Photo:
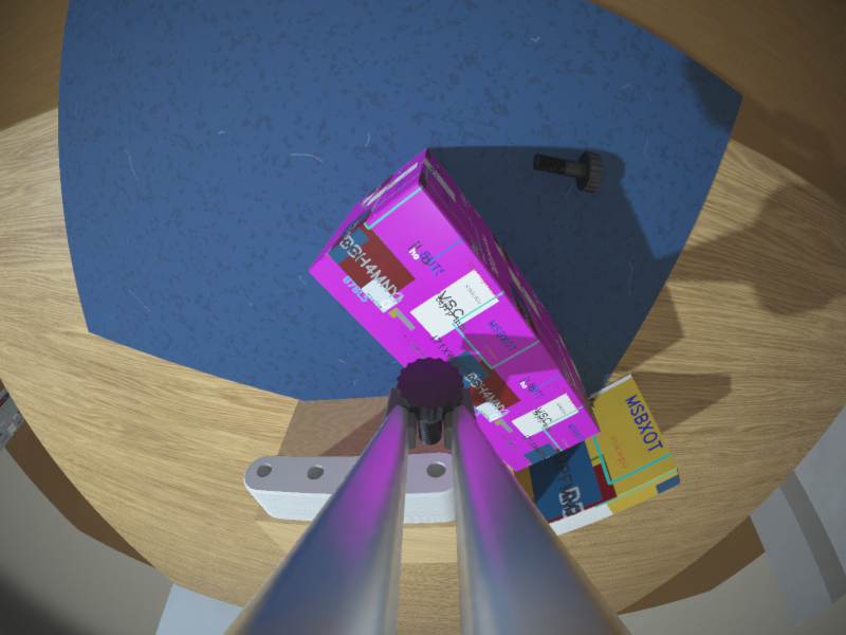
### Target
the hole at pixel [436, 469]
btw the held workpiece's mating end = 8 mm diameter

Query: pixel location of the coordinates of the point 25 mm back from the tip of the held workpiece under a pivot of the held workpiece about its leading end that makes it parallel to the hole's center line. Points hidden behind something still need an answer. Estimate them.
(418, 382)
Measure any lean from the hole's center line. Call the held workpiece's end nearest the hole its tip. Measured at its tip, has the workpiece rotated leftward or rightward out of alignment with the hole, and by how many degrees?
Leftward, 6.5°
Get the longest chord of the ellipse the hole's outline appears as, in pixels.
20 px
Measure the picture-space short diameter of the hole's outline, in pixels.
15 px
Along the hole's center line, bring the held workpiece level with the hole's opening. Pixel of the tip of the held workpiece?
(444, 498)
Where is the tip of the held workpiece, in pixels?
(430, 436)
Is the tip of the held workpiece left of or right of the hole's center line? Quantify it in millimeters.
Right, 1 mm
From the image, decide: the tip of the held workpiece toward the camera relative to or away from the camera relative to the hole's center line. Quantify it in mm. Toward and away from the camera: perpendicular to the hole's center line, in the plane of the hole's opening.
Toward, 16 mm
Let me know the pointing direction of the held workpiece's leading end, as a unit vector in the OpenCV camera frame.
[0.01, 0.75, 0.66]
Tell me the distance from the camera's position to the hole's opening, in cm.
17.6 cm
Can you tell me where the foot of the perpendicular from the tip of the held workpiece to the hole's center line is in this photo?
(421, 404)
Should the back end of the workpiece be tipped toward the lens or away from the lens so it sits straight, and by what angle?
Away from the lens, 10.3°
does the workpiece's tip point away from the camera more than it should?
yes
